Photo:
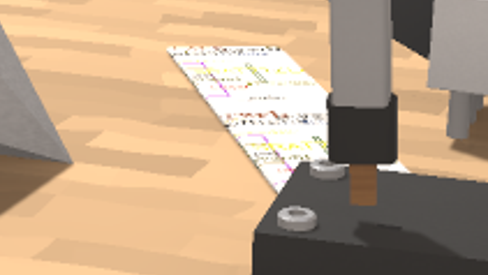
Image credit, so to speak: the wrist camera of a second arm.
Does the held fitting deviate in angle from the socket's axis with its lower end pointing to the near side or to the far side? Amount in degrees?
4.1° to the far side
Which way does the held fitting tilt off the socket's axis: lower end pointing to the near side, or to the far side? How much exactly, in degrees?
4.1° to the far side
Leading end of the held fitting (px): [363, 203]
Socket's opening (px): [388, 227]
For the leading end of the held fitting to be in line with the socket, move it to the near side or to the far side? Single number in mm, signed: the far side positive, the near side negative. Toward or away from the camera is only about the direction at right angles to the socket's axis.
-2.1
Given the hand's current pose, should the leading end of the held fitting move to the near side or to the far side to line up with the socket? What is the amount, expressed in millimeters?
2.1 mm to the near side
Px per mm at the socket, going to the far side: 2.3
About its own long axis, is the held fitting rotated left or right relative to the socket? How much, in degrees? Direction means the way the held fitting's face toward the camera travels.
Hard to tell from this view: somewhere between 34.0° left and 9.0° right. A closer look or another angle would help.
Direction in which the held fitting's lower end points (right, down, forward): [0.00, 0.88, 0.48]
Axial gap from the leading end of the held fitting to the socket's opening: 2.8 mm
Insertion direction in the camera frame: [-0.08, 0.90, 0.42]
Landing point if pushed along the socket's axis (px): [362, 220]
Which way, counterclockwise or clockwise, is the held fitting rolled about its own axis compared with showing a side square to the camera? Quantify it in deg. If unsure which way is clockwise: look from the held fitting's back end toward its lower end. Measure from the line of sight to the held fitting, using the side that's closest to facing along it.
Hard to tell from this view: somewhere between 26.0° clockwise and 16.0° counterclockwise. A closer look or another angle would help.
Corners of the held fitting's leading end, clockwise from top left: [351, 201], [376, 202], [375, 205], [350, 204]
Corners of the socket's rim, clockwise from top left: [375, 223], [402, 226], [400, 230], [373, 227]
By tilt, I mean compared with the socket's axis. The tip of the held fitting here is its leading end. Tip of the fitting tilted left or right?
Right
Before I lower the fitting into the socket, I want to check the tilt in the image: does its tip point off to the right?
Yes
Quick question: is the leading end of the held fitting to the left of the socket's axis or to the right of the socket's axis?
Left
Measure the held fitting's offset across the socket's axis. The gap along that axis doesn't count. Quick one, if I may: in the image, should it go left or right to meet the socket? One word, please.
right
